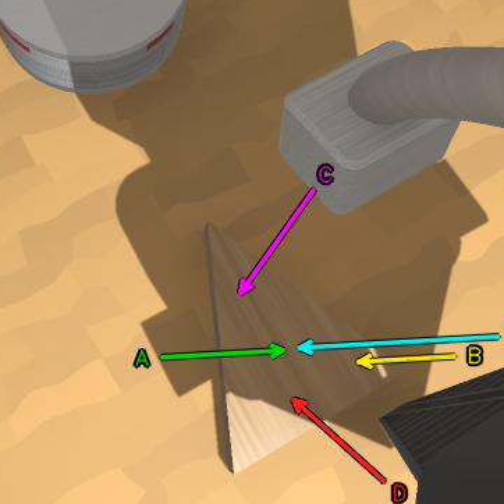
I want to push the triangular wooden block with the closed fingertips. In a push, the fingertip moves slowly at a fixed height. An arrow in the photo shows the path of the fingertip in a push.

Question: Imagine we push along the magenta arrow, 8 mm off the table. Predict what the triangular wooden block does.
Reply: It slides, and turns counterclockwise by about 25° (seen from above).
